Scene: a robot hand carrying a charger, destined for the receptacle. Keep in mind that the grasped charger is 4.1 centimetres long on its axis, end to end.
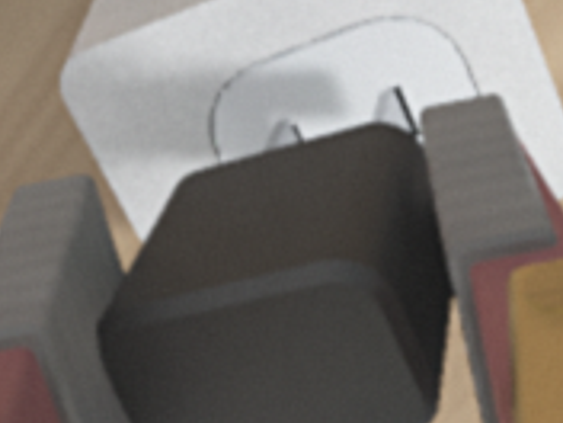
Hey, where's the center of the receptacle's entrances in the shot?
[349, 132]
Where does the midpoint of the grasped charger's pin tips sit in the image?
[344, 127]
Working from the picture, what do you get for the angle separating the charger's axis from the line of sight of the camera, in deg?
31 degrees
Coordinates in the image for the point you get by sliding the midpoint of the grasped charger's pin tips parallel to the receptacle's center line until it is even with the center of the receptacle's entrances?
[343, 115]
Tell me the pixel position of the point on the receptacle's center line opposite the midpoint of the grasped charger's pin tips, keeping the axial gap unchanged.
[351, 144]
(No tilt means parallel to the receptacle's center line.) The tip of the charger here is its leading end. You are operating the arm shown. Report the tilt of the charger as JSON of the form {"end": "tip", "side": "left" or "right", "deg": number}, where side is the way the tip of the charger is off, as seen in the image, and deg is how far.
{"end": "tip", "side": "right", "deg": 12}
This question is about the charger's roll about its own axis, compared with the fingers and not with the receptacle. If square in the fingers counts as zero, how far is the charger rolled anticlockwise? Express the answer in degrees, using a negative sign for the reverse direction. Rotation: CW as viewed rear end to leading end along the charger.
11
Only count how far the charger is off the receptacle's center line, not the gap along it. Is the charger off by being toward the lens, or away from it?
Toward the lens, 2.2 mm.
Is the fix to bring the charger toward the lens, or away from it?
Away from the lens, 2.2 mm.
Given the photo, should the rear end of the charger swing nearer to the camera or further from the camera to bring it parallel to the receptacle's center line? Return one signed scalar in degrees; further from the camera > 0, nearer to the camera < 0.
-1
